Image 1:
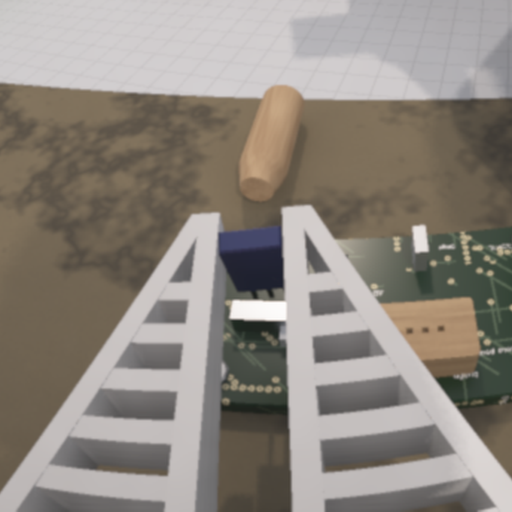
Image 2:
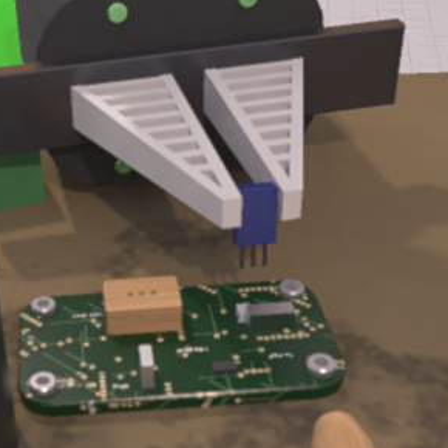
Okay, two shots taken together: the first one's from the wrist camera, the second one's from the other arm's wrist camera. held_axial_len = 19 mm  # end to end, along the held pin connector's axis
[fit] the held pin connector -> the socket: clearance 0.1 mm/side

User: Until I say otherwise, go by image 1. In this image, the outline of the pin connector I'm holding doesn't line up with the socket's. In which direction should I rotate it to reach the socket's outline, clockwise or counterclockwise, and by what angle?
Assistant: Clockwise, 7°.
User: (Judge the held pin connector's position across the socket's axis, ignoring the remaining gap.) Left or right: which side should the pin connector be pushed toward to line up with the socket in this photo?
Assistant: right
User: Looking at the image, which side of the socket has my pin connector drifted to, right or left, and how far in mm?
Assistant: Left, 24.1 mm
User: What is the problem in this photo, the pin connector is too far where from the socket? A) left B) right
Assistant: A
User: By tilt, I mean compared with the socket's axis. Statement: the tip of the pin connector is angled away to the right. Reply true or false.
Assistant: true
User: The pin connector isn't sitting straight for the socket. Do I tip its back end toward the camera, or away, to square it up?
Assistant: Away
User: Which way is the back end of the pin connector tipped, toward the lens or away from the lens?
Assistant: Toward the lens
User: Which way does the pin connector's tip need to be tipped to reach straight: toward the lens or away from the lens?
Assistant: Toward the lens, by 10°.
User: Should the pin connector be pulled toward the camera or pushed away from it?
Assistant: pulled
